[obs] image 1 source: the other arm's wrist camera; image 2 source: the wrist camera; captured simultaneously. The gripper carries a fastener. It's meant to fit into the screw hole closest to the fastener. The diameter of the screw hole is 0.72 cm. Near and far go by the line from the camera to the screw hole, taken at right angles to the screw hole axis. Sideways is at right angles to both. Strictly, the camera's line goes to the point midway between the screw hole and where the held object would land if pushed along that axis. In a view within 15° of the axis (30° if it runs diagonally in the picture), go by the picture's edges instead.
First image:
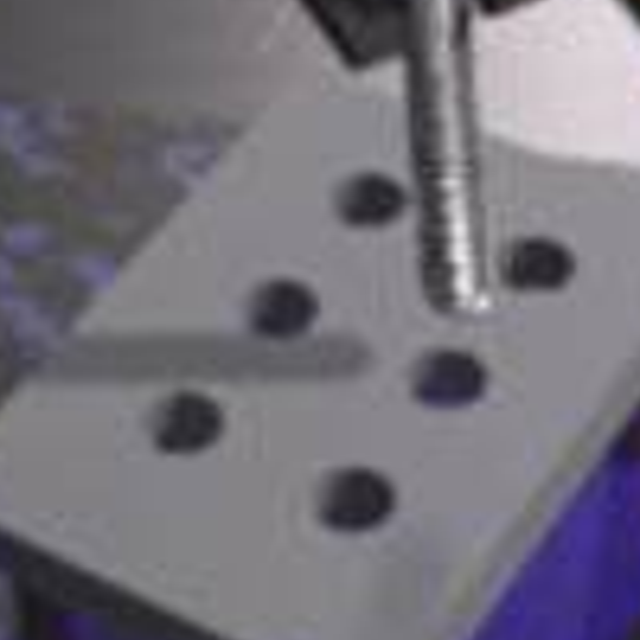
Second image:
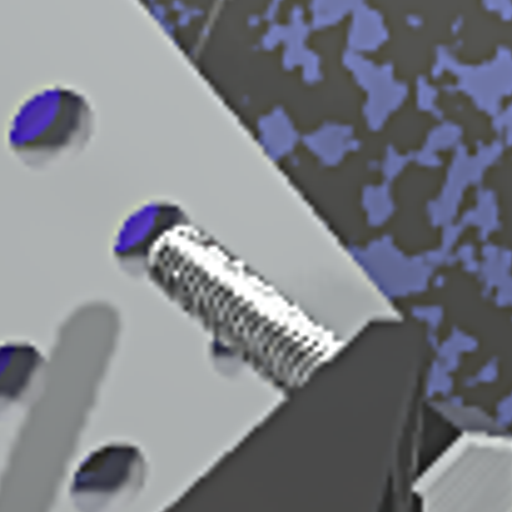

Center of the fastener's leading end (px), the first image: (457, 292)
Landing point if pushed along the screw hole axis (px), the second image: (135, 223)
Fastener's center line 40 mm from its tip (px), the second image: (431, 467)
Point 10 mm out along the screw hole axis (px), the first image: (442, 296)
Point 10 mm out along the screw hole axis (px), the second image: (206, 282)
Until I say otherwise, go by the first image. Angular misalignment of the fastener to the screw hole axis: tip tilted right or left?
Right
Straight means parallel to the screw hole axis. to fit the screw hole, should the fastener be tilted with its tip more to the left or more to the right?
left
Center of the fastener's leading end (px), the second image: (177, 256)
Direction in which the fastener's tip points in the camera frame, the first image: [0.16, 0.74, 0.65]
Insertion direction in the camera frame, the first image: [0.13, 0.75, 0.64]
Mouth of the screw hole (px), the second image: (153, 241)
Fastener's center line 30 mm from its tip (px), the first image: (435, 29)
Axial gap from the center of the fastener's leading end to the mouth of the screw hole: 8 mm
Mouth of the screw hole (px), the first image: (446, 378)
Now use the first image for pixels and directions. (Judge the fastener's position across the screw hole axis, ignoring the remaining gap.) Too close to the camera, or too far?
Too far.
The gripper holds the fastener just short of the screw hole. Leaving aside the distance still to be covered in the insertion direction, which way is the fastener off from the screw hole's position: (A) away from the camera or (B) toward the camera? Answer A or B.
A
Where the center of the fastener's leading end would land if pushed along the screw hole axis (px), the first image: (460, 357)
